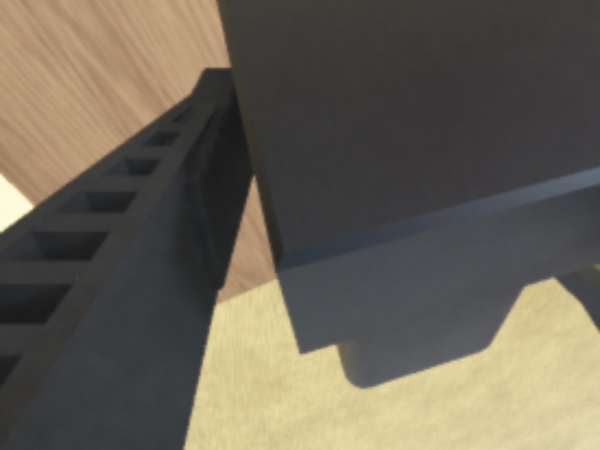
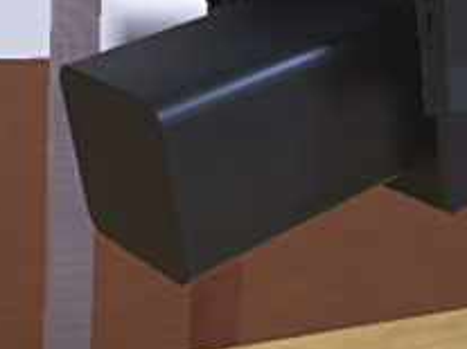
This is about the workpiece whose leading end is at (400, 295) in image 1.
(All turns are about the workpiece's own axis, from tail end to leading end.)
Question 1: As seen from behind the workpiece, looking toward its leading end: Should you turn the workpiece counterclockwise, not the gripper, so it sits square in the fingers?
no
